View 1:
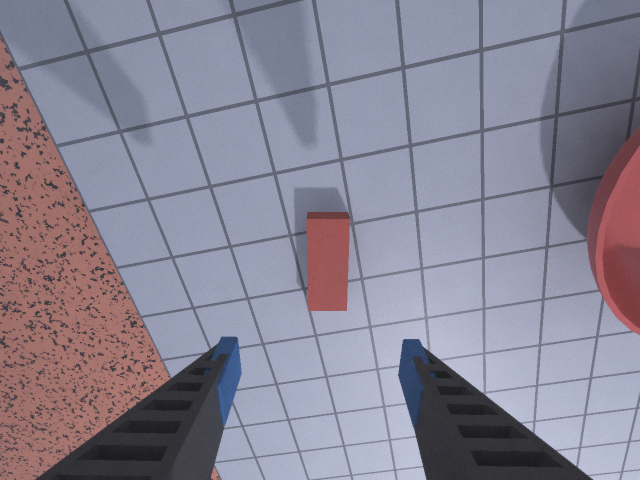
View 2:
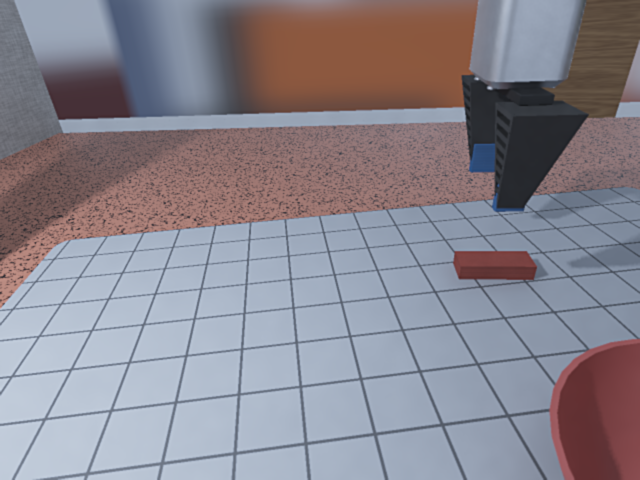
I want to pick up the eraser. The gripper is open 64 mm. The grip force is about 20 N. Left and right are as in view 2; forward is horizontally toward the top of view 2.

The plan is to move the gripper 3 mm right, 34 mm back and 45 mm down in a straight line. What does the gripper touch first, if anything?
Nothing
